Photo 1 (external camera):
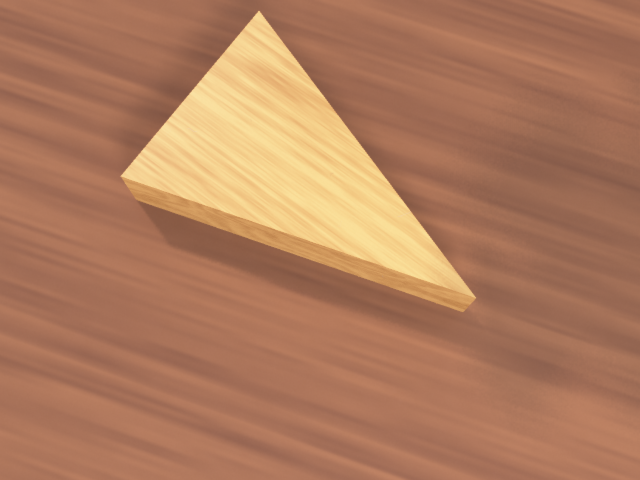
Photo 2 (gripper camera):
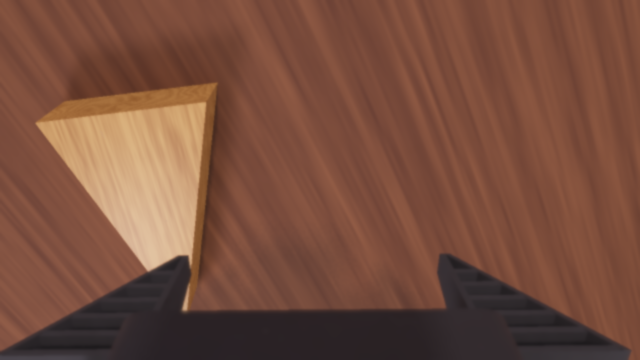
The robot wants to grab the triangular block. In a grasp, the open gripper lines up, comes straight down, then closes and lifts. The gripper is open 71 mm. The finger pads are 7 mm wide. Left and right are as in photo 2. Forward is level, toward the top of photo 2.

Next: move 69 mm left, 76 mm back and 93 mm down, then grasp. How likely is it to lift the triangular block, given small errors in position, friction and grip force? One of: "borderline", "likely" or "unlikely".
likely

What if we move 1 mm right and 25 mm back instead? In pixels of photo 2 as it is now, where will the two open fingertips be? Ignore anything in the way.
[201, 331] and [431, 329]

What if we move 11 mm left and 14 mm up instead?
[134, 298] and [406, 296]

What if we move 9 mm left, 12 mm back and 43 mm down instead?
[193, 221] and [384, 220]
